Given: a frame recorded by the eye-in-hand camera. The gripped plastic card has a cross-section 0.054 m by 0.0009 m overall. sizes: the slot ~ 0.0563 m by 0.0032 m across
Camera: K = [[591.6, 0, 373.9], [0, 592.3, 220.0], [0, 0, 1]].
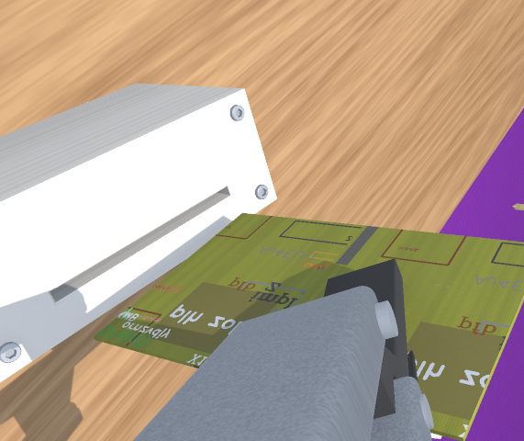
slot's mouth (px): (151, 238)
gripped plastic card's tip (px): (177, 267)
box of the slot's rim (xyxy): [50, 186, 231, 302]
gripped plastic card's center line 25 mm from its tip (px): (254, 281)
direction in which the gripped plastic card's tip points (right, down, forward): [-0.88, -0.09, 0.47]
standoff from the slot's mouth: 14.8 mm
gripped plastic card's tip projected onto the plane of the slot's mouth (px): (145, 256)
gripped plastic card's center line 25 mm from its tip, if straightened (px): (241, 291)
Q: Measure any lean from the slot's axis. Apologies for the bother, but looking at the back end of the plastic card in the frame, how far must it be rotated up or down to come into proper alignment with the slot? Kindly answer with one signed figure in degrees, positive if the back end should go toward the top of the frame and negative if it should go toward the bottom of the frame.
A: -7°
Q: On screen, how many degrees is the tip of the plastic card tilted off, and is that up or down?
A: 7°, down
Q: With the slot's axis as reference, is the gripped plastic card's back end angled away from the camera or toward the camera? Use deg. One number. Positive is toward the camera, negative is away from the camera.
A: -7
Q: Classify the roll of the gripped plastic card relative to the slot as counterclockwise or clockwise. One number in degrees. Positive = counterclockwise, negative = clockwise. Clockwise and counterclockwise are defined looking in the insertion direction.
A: 0
